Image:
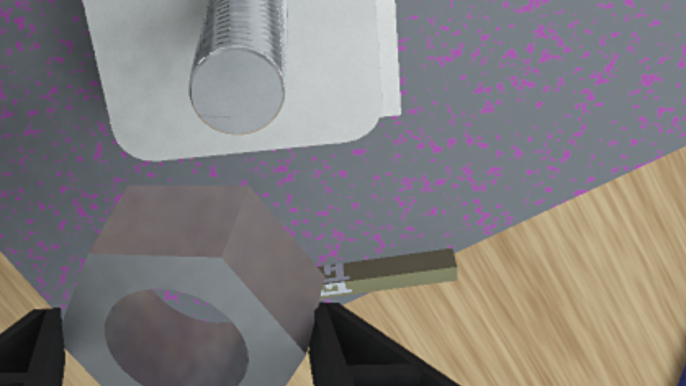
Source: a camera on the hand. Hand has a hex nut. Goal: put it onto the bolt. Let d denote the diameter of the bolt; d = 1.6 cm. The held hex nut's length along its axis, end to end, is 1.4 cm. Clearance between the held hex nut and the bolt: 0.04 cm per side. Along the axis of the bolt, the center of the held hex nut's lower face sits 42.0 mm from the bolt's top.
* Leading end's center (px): (206, 271)
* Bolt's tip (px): (236, 93)
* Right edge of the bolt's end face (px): (281, 99)
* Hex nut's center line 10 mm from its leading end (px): (184, 325)
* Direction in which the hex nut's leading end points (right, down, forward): [0.26, -0.56, 0.79]
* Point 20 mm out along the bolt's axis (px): (228, 151)
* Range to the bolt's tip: 14.7 cm
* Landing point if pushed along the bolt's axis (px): (227, 121)

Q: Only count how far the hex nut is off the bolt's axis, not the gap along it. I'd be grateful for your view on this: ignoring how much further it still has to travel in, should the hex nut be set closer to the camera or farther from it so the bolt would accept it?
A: closer

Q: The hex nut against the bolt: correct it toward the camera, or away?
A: toward the camera

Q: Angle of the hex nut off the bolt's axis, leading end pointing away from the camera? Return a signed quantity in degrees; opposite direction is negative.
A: -5

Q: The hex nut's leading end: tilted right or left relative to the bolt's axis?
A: Right
